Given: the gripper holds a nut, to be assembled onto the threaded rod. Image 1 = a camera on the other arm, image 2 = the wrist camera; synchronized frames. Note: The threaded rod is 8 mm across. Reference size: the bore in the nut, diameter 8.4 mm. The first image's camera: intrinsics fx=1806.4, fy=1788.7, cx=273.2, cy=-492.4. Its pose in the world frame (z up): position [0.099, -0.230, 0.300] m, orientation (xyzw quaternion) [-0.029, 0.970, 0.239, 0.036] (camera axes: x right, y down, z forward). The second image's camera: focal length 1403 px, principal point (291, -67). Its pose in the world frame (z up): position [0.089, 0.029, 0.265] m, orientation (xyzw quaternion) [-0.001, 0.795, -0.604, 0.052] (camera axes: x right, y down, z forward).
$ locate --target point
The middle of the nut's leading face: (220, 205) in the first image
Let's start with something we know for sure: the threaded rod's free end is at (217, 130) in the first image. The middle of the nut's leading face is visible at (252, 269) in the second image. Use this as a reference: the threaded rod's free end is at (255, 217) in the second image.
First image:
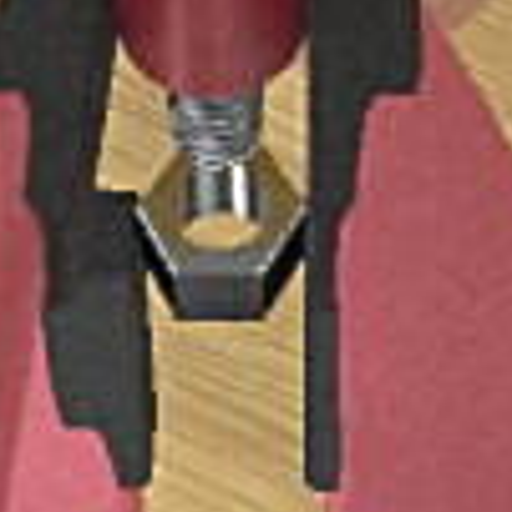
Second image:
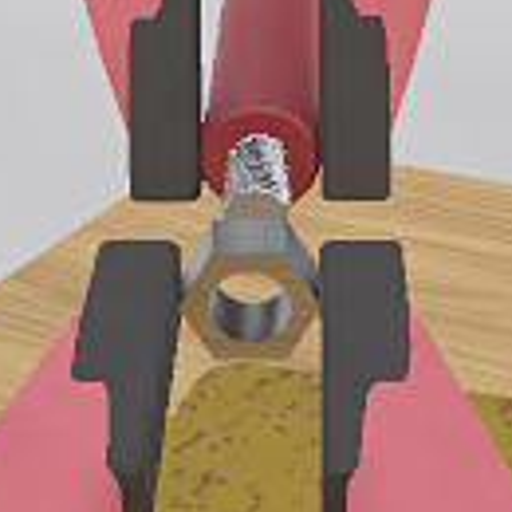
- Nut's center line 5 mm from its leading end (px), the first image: (222, 241)
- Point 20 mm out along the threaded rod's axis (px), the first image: (223, 275)
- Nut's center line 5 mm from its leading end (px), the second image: (250, 297)
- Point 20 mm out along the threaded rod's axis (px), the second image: (247, 326)
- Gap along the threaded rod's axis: 10.1 mm
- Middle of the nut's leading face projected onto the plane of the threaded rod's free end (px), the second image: (255, 218)
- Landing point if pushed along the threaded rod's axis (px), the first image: (217, 129)
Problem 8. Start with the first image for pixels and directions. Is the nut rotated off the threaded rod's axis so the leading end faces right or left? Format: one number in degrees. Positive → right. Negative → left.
0
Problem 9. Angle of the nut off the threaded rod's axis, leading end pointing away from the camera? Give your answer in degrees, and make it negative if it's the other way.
0
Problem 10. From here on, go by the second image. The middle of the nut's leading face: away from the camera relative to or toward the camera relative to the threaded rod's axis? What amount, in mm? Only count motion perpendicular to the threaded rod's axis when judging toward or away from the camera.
0.0 mm
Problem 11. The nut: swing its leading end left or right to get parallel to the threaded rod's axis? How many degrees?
0°
